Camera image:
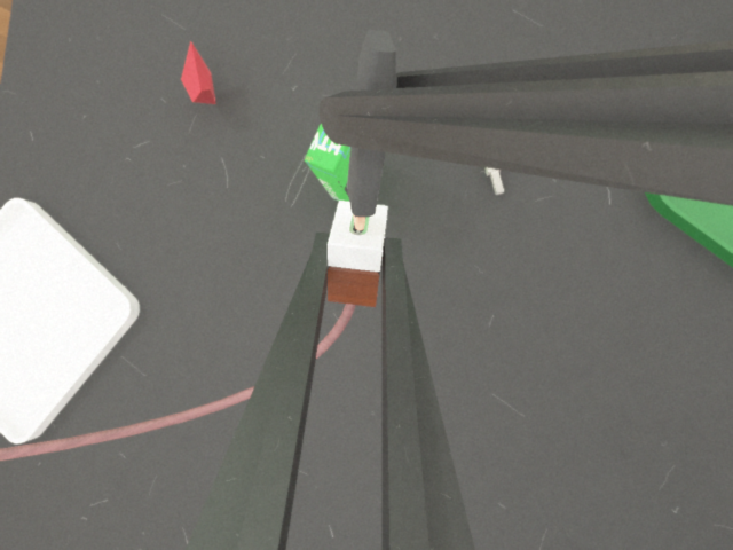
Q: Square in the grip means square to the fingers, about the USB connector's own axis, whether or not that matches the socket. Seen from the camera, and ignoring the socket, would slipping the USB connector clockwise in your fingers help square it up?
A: No

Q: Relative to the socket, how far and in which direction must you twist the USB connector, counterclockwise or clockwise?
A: Twist it 15° clockwise.

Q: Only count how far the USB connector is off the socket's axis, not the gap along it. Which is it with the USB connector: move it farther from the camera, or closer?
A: Move it farther from the camera, 1.3 mm.

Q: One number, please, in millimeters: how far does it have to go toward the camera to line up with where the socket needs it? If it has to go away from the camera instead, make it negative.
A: -1.3 mm

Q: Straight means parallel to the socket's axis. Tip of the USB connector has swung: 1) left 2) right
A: 1

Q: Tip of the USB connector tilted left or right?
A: Left

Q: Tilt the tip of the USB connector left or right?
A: Right

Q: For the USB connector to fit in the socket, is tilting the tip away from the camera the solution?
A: No

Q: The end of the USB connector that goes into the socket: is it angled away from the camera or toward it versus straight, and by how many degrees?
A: Away from the camera, 6°

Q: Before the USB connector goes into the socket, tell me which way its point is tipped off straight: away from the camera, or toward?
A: Away
